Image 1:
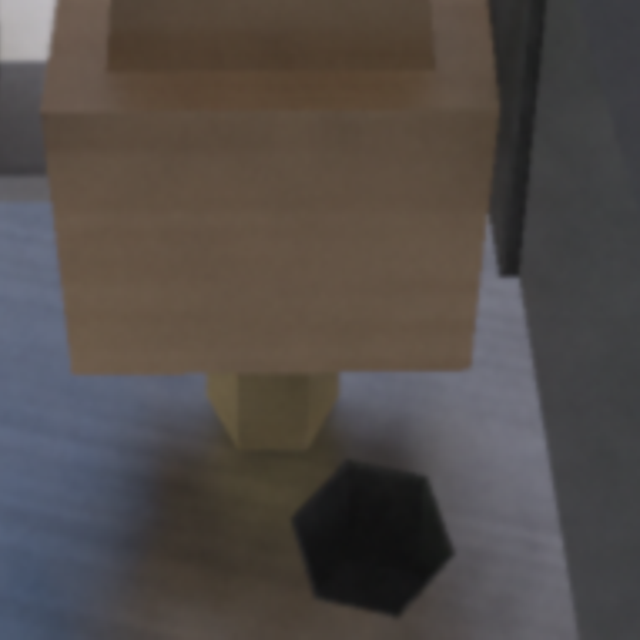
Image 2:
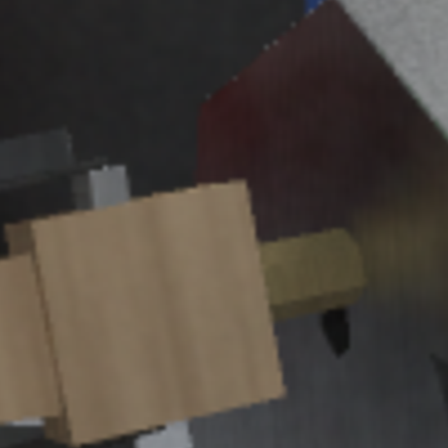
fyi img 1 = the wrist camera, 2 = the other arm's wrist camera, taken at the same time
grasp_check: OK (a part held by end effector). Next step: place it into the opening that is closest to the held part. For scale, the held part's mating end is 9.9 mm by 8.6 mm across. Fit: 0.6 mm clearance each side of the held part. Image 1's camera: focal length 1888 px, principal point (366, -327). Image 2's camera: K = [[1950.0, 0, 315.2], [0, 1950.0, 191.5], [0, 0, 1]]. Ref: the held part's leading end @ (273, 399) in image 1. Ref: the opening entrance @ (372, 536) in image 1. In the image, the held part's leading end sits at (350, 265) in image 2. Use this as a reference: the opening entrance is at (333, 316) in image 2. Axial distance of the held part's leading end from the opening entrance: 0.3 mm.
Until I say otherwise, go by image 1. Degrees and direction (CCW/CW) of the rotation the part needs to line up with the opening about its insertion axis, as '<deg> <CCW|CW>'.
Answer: 14 CW

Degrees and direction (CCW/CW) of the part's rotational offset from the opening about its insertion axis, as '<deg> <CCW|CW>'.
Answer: 14 CCW

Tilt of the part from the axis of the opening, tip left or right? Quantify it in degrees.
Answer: left, 1°

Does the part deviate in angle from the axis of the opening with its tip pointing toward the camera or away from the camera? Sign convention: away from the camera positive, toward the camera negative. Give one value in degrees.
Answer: -2

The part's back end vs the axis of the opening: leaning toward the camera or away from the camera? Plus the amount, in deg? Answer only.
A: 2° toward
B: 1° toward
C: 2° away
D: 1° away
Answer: C

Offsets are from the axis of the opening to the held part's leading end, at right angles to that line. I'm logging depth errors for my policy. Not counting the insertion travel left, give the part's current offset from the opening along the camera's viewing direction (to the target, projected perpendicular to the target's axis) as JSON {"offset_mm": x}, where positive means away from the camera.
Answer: {"offset_mm": 10.3}

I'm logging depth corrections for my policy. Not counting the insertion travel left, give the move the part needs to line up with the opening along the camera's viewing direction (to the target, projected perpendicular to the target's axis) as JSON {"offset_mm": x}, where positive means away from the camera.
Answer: {"offset_mm": -10.3}

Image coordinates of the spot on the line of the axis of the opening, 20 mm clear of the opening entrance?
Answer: (376, 384)

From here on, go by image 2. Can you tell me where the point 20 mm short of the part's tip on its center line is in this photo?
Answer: (205, 296)

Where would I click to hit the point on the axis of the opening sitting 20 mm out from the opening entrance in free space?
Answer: (191, 345)

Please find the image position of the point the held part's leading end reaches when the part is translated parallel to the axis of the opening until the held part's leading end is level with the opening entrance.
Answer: (353, 264)

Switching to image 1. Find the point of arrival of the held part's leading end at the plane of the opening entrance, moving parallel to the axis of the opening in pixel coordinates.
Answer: (273, 401)
